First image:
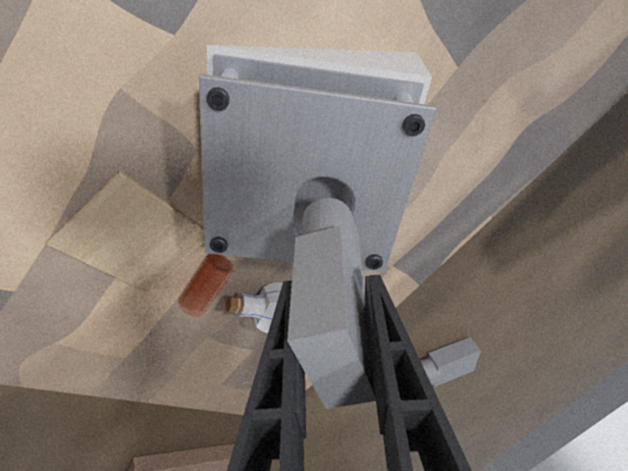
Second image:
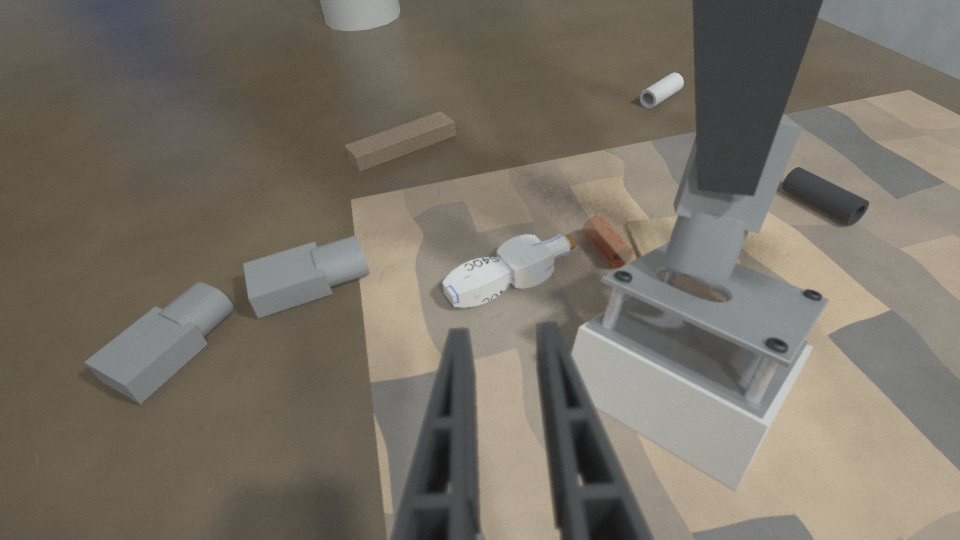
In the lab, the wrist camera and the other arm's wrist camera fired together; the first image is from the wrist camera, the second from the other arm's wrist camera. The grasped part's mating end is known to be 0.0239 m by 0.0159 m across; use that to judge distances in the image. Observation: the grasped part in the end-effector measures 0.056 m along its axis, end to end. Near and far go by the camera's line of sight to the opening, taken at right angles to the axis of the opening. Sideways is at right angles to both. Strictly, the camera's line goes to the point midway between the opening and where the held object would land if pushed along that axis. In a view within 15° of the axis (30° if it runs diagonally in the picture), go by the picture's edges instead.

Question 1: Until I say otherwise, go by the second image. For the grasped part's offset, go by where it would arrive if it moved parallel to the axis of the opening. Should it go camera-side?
No.
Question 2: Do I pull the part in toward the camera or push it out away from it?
Push it out away from the camera, 3 mm.
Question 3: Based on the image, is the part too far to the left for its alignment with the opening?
Yes
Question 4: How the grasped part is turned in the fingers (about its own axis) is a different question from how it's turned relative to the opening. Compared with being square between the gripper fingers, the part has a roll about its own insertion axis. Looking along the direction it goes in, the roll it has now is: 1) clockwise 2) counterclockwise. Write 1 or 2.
2
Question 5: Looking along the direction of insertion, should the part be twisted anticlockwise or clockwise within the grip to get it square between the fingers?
clockwise
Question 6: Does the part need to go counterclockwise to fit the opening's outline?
No
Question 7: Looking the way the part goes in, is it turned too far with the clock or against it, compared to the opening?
Against it
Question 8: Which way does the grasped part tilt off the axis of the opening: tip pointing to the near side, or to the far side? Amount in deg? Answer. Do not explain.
0°
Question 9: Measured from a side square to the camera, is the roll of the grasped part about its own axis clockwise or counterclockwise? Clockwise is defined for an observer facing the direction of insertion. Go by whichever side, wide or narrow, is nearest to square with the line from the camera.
counterclockwise
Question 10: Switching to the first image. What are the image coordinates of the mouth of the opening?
x=322, y=213
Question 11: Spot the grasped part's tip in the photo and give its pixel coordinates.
x=331, y=226
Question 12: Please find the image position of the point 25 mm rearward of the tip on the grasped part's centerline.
x=332, y=279
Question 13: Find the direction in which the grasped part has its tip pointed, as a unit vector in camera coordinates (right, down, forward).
[0.01, -0.61, 0.79]
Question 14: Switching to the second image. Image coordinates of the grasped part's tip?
x=695, y=268
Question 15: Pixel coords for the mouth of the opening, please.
x=692, y=283
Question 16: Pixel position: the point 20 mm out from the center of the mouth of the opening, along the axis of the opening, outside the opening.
x=710, y=234
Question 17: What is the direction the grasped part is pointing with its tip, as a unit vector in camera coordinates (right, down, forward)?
[-0.16, 0.89, 0.43]
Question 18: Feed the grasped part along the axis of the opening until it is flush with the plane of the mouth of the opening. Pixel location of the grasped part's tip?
x=689, y=285
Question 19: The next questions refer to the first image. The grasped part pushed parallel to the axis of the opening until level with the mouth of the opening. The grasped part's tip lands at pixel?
x=330, y=214
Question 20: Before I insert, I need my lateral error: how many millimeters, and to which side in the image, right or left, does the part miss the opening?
3 mm, right
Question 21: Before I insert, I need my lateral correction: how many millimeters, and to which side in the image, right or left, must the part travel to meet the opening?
3 mm, left
